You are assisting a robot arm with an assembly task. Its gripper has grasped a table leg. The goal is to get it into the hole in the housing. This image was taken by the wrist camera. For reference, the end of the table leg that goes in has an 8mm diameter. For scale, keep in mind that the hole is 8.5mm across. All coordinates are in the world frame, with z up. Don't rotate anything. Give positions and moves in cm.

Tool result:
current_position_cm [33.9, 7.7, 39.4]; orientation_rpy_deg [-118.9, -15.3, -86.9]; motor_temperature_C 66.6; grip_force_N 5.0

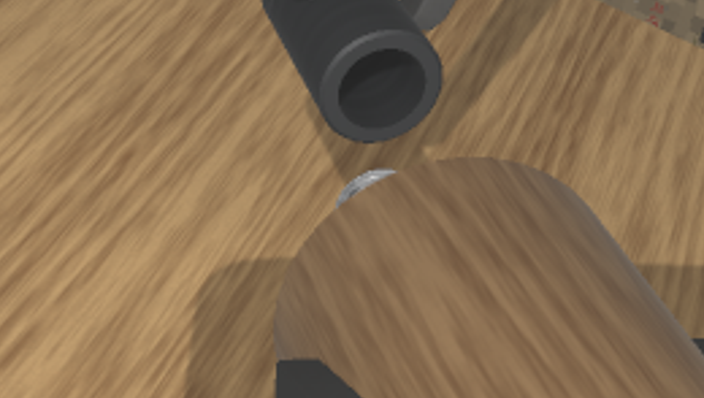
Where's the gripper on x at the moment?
33.9 cm
